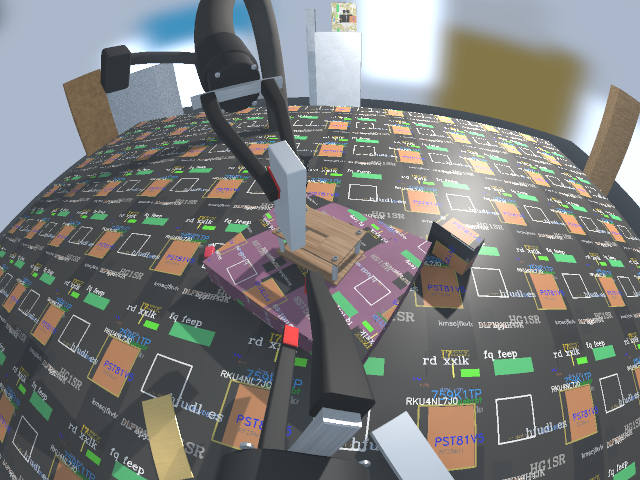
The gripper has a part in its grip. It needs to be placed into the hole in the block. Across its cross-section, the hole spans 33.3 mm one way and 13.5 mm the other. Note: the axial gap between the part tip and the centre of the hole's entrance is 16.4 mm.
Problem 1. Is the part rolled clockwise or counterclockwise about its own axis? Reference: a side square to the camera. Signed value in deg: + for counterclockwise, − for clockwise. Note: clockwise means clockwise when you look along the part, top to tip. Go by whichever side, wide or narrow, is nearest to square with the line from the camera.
21

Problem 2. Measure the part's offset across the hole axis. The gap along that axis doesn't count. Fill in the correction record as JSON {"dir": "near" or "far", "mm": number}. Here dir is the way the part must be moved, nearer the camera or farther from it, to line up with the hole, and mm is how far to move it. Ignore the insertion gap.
{"dir": "far", "mm": 18}

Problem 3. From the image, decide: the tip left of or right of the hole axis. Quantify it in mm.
15 mm left

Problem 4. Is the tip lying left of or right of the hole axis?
Left

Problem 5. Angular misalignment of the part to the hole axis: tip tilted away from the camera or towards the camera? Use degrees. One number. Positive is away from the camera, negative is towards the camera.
14

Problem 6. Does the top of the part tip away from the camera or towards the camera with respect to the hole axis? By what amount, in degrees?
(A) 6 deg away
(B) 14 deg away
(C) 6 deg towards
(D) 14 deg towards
D

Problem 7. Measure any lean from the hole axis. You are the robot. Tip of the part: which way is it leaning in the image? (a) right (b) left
b

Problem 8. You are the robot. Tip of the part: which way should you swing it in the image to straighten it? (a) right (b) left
a

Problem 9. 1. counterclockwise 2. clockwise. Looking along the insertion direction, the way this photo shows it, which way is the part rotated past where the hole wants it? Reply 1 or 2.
2

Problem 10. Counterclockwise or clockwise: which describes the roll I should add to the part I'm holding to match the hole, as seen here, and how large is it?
Counterclockwise, 27°.

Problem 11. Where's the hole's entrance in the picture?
[307, 233]

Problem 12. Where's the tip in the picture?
[290, 234]

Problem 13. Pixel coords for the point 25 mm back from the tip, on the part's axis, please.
[289, 216]

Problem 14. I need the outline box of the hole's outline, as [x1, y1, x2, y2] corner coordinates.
[289, 223, 326, 244]

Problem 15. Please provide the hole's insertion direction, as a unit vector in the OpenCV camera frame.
[0.04, 0.74, 0.68]

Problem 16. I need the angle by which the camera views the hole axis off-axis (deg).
48

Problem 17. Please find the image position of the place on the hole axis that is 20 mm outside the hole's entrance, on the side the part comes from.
[306, 216]

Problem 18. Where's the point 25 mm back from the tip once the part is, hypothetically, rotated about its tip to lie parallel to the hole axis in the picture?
[287, 211]

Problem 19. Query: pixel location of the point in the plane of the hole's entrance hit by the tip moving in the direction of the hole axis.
[292, 248]
